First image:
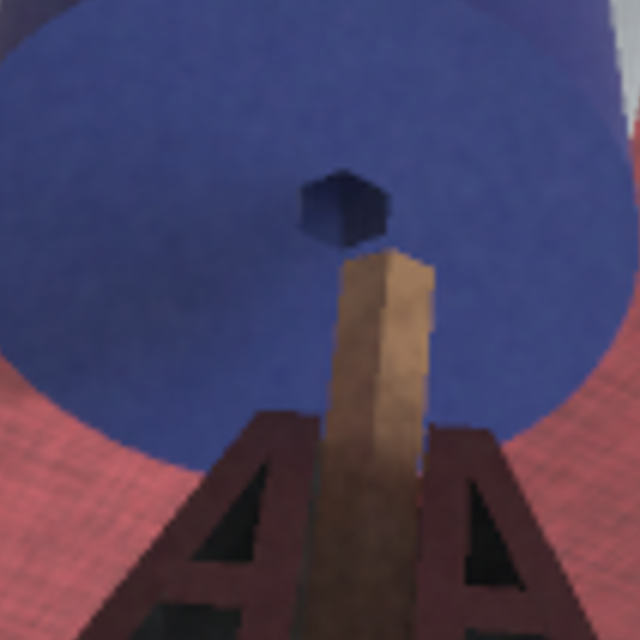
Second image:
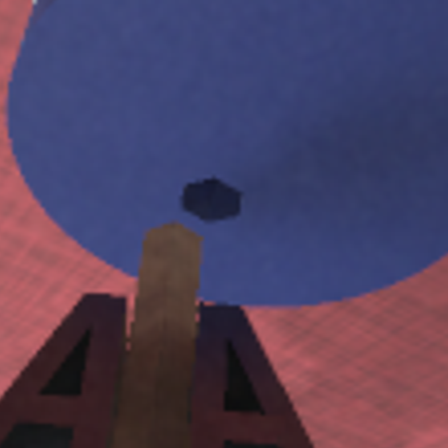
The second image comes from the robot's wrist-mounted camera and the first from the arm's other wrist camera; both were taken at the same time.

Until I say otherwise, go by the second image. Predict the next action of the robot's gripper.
Tilt the gripped piece's tail end 2° to the left and 11° further from the camera, pivoting on its tip. Shift the gripped piece 3.9 mm to the right. Then push it straight in.
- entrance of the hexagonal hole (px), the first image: (342,211)
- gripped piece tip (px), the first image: (388,278)
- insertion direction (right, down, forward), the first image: [0.03, -0.82, 0.58]
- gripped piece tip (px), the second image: (172,246)
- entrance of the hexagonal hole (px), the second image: (211,200)
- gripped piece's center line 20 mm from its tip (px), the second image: (159,364)
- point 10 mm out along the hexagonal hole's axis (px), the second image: (202,263)
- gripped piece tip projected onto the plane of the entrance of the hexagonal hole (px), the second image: (181,198)
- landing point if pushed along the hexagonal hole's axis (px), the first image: (389,211)
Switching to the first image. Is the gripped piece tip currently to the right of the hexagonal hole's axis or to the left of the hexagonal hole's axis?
right
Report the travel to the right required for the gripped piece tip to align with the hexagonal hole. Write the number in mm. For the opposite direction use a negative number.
-3.9
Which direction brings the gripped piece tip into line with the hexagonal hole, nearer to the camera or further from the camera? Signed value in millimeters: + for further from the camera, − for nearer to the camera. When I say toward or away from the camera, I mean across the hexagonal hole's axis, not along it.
0.2
